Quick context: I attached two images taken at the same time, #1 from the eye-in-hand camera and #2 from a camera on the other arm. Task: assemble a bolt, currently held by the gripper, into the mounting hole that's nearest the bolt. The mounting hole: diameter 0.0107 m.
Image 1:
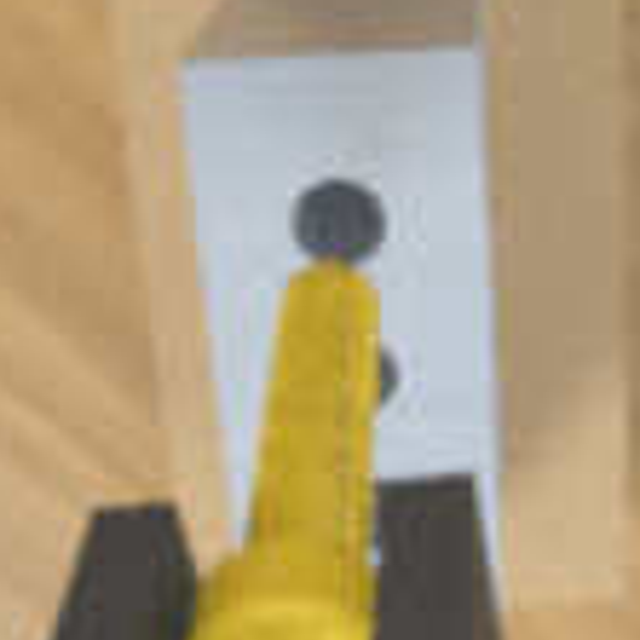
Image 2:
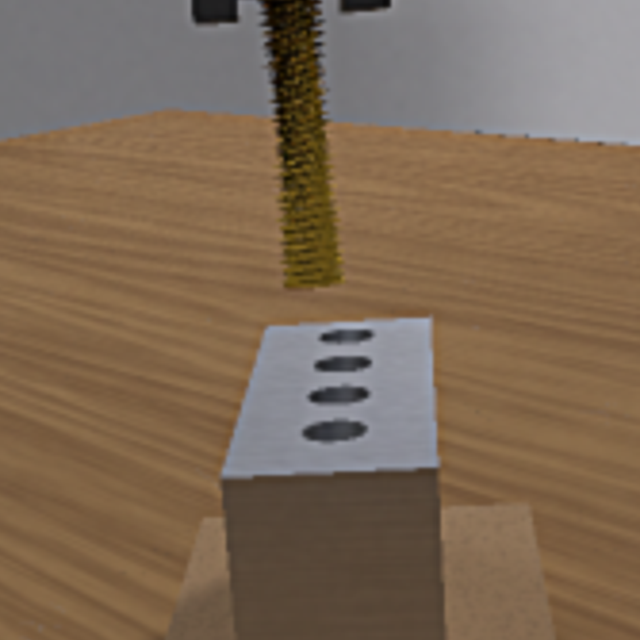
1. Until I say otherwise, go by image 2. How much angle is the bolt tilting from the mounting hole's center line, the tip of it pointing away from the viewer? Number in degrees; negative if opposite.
-7
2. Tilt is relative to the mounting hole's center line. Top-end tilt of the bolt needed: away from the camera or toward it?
The top end needs tilting 7° toward the camera.
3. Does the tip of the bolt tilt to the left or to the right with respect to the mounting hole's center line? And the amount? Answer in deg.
Right, 1 degree
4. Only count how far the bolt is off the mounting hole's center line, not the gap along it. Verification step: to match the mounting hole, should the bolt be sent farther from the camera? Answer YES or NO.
YES
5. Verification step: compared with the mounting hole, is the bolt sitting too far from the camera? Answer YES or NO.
NO
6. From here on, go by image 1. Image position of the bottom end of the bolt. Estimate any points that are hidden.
(330, 303)
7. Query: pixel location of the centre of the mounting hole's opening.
(338, 224)
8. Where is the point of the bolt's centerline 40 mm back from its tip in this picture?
(301, 587)
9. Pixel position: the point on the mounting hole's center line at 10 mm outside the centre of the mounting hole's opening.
(330, 259)
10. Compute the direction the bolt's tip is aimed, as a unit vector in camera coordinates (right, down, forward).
[0.00, -0.50, 0.87]
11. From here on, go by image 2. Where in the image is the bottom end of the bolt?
(314, 285)
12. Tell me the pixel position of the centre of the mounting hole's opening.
(334, 430)
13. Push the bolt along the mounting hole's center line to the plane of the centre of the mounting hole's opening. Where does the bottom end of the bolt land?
(325, 434)
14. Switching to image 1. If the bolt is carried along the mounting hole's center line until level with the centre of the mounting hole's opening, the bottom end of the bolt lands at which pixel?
(350, 210)
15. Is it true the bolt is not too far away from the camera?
Yes
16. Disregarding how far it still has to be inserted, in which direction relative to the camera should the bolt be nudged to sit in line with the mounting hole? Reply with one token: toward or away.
away
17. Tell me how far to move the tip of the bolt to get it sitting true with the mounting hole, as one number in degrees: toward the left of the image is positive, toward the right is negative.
-3°
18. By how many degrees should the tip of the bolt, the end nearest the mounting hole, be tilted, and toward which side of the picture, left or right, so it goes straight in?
3° to the right
